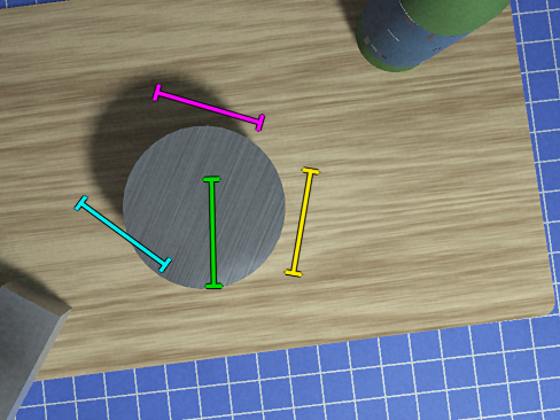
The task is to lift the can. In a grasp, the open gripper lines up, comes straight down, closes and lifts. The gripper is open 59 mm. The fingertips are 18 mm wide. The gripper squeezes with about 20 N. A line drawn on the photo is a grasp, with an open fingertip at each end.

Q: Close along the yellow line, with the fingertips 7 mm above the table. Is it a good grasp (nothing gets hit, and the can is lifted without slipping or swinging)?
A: No
